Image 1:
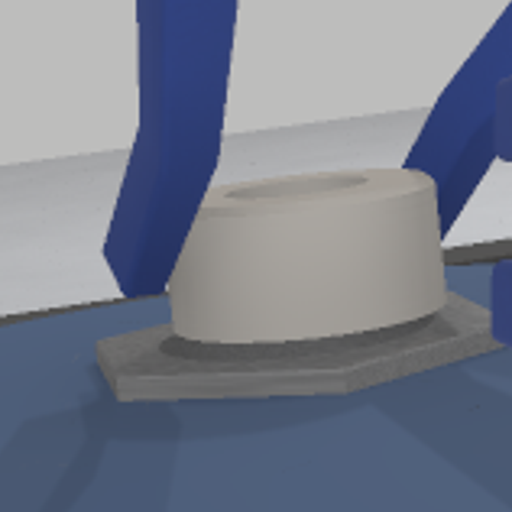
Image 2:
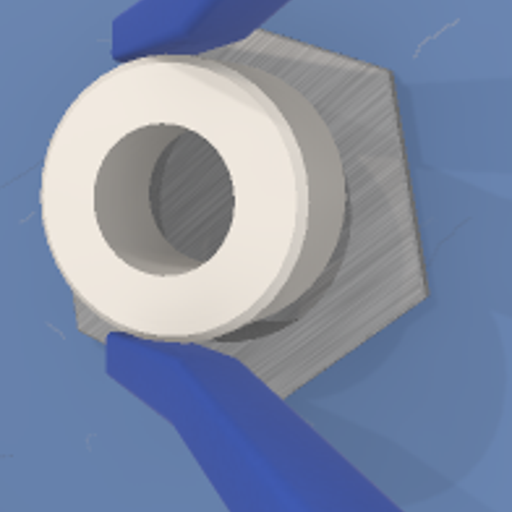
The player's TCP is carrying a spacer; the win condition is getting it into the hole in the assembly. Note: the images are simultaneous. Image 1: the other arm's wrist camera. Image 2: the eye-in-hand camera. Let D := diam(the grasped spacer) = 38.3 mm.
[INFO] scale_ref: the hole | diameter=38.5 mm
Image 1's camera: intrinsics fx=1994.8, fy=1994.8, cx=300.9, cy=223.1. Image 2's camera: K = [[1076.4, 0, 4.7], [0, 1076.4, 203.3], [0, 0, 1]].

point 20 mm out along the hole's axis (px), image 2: (162, 220)
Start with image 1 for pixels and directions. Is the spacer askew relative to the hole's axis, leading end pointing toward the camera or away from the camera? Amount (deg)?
0°
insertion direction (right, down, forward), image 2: [0.54, -0.05, 0.84]
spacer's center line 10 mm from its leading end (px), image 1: (302, 243)
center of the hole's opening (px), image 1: (296, 331)
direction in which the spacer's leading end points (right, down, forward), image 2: [0.54, -0.05, 0.84]
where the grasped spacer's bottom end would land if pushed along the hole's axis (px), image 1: (311, 327)
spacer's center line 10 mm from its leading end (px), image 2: (185, 197)
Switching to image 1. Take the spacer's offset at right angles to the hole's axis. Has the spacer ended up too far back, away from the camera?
Yes
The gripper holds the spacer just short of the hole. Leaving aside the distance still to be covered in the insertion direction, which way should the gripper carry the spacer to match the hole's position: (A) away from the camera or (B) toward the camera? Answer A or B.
B
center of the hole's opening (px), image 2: (218, 211)
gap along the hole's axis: 2 mm
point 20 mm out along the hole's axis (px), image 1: (280, 188)
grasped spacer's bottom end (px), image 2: (212, 194)
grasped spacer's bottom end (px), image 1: (310, 314)
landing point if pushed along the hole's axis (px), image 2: (217, 193)
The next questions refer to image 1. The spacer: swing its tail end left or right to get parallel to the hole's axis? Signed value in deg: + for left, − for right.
0
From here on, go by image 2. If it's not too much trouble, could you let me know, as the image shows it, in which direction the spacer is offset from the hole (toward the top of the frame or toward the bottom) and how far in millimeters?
Toward the top of the frame, 3 mm
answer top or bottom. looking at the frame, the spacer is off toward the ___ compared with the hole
top
